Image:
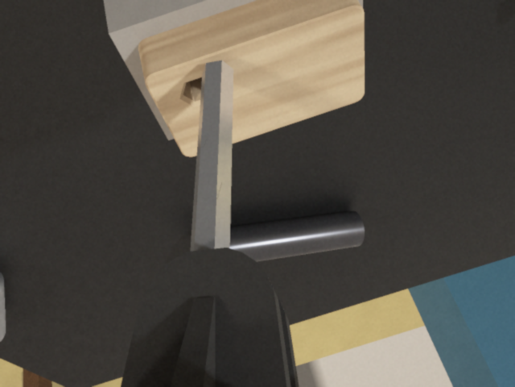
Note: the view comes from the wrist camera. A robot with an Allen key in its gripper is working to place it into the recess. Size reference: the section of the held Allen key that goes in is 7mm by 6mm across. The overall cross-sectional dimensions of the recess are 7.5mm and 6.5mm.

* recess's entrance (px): [199, 92]
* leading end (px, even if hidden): [217, 70]
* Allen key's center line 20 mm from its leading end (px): [214, 144]
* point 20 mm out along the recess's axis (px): [218, 159]
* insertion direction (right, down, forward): [-0.26, -0.80, 0.54]
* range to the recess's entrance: 11.8 cm
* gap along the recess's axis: 1.9 mm
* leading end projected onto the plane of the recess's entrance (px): [216, 64]
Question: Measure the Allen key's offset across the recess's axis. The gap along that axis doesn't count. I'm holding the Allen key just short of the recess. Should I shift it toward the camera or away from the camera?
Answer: I should shift it away from the camera.
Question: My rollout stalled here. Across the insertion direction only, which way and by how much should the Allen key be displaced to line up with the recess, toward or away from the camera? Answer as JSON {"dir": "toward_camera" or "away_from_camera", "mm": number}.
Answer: {"dir": "away_from_camera", "mm": 6.4}
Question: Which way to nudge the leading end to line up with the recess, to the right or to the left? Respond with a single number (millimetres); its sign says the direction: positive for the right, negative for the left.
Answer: -5.3
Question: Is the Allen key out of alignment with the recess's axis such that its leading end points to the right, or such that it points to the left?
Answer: right
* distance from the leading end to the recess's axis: 8.3 mm
